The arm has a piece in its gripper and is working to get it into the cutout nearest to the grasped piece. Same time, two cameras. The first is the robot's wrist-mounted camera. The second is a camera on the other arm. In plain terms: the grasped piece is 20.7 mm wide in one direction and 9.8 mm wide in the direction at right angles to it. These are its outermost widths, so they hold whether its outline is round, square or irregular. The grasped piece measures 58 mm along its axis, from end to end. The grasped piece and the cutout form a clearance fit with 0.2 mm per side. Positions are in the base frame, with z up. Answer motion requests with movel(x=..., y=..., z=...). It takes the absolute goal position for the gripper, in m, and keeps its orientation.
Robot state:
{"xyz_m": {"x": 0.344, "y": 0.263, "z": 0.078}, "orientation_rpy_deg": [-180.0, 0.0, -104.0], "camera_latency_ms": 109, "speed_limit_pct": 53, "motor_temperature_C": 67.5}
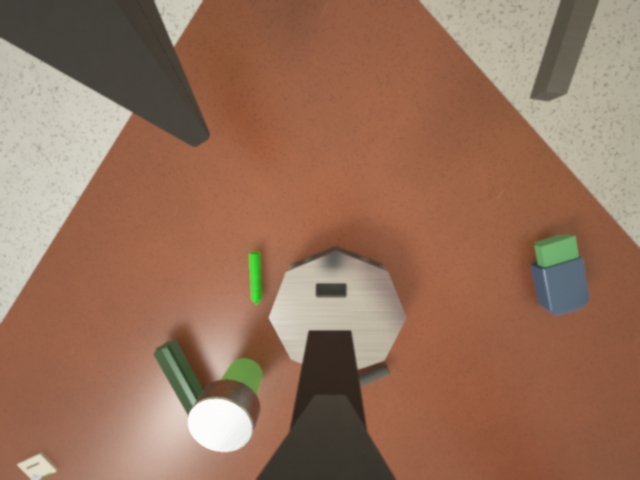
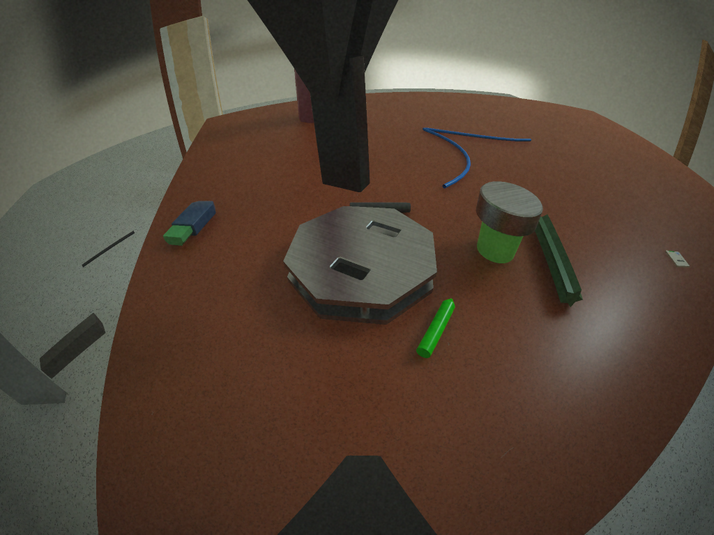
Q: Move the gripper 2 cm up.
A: movel(x=0.344, y=0.263, z=0.098)
